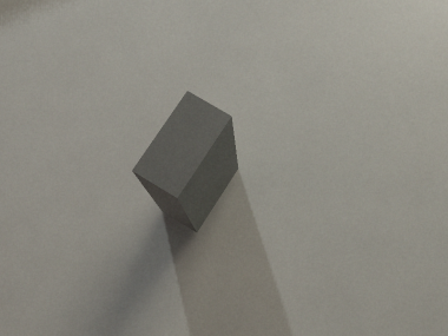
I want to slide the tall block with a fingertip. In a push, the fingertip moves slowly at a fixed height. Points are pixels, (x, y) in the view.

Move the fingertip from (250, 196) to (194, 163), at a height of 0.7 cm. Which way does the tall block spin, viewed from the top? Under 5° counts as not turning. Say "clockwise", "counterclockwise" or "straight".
counterclockwise
